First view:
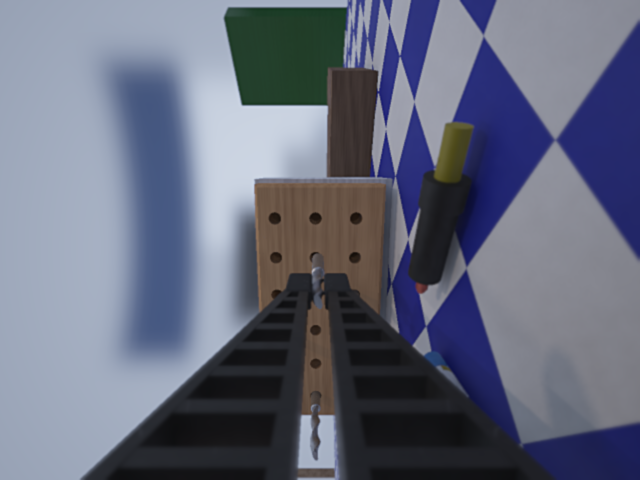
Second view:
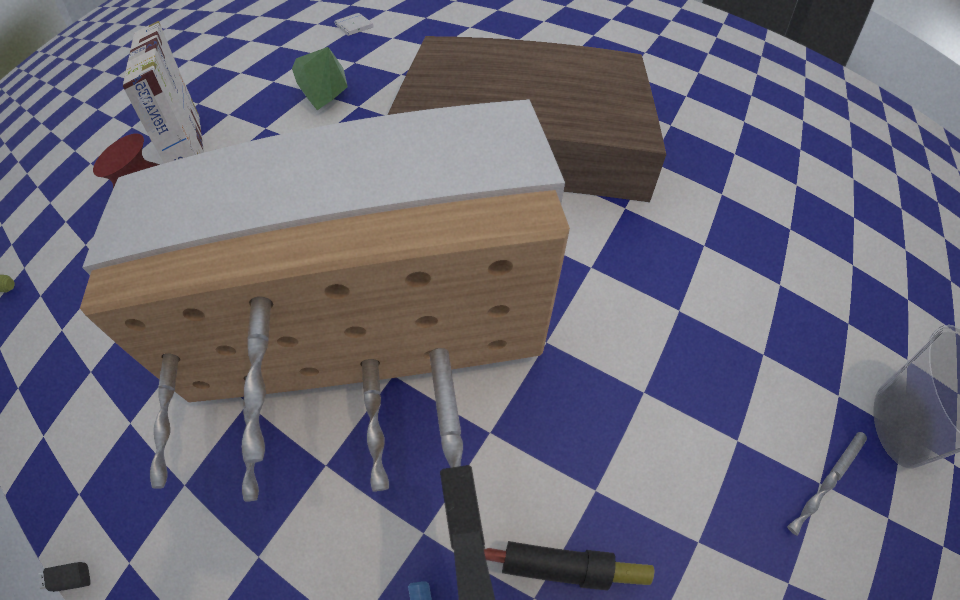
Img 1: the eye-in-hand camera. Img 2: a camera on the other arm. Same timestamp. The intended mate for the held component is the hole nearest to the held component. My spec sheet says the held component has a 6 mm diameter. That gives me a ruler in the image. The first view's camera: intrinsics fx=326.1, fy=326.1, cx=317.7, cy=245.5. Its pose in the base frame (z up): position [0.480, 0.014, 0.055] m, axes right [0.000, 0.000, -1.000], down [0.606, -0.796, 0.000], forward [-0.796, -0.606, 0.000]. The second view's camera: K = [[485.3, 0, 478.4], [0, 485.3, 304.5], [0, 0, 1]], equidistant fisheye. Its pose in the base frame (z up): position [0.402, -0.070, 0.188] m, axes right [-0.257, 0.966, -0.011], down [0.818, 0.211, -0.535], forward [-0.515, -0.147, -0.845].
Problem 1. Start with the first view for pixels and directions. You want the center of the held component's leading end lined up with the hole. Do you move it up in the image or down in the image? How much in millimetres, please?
down, 2.5 mm

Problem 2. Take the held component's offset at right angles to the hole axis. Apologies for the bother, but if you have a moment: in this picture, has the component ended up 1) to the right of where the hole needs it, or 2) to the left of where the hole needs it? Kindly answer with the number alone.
1

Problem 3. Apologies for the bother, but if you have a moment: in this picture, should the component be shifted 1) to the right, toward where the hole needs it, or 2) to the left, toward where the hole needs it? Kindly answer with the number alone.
2

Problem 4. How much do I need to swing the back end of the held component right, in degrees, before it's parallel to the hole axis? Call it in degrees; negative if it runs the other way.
0

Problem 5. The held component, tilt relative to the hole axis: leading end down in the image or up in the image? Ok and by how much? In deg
0 deg
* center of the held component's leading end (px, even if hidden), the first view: (318, 258)
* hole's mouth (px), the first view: (315, 257)
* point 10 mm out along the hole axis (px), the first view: (315, 262)
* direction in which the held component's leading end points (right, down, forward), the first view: [0.00, -0.23, 0.97]
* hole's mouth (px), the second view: (426, 321)
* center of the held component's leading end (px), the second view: (438, 351)
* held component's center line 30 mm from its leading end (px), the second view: (452, 444)
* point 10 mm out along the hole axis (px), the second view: (430, 349)
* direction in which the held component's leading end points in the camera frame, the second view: [-0.16, -0.83, 0.53]
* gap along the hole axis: 10.3 mm
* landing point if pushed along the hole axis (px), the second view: (434, 323)
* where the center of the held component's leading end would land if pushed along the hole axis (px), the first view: (318, 253)
